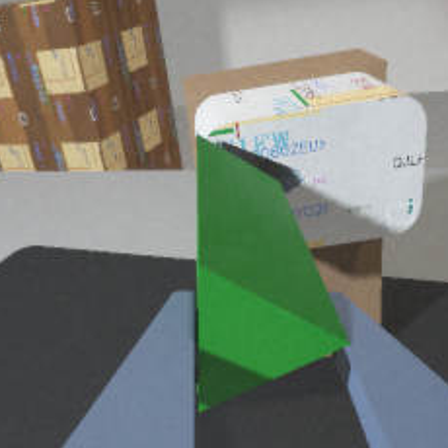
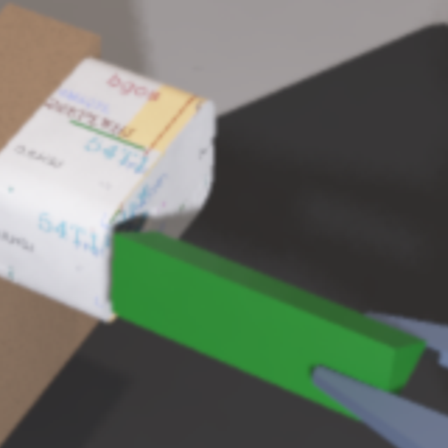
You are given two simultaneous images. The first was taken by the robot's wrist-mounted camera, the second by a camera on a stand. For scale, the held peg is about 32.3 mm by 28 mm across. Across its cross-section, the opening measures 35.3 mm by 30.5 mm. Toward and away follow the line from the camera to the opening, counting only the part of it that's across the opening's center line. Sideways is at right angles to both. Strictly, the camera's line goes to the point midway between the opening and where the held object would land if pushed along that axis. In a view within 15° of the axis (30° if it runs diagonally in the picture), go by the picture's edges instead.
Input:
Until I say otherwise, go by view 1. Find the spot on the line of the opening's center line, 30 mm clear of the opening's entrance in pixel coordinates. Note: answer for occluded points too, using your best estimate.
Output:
(270, 218)

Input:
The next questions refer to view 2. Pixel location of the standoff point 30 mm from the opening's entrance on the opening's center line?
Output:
(208, 275)

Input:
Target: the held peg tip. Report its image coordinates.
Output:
(127, 259)

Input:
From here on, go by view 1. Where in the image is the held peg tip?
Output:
(224, 181)

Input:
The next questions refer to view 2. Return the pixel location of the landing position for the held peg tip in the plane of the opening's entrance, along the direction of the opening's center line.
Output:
(112, 252)

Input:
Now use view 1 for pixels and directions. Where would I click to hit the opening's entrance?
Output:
(256, 185)

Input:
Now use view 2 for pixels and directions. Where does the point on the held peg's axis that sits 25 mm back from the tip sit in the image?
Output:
(193, 286)

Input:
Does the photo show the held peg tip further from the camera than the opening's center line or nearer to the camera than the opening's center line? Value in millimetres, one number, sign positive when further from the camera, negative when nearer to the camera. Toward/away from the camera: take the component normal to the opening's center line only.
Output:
-11.4

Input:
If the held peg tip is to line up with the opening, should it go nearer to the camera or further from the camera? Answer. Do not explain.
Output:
Further

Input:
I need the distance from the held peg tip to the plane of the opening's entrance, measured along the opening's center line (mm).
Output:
5.8

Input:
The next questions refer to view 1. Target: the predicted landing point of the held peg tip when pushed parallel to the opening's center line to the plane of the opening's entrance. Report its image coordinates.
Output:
(222, 176)

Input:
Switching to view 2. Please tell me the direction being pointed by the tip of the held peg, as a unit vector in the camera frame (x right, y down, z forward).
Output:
[-0.82, -0.38, 0.43]

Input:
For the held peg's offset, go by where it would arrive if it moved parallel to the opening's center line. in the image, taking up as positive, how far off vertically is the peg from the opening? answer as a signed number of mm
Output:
-5.2 mm

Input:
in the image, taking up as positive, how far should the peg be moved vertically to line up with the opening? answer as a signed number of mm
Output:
+5.2 mm

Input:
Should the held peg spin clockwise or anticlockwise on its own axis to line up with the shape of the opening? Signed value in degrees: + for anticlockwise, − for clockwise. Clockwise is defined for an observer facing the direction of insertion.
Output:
8

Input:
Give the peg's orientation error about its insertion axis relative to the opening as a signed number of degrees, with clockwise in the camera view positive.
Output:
8°

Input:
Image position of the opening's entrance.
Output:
(129, 242)

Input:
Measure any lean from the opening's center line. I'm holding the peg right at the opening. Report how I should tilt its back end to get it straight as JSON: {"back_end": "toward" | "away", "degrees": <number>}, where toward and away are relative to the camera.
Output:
{"back_end": "away", "degrees": 3}

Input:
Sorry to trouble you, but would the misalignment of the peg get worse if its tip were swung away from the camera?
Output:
Yes

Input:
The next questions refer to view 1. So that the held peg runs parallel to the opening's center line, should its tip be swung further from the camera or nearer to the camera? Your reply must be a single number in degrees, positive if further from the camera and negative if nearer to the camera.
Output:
-3
